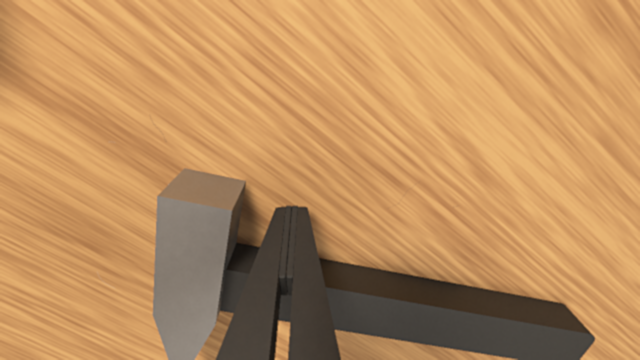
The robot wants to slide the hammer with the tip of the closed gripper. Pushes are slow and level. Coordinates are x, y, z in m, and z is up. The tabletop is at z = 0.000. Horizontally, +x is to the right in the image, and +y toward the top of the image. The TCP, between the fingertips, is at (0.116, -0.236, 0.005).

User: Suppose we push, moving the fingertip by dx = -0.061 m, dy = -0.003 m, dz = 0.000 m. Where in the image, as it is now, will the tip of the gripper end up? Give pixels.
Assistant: (152, 220)

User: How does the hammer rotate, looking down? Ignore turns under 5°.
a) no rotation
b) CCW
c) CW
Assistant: b
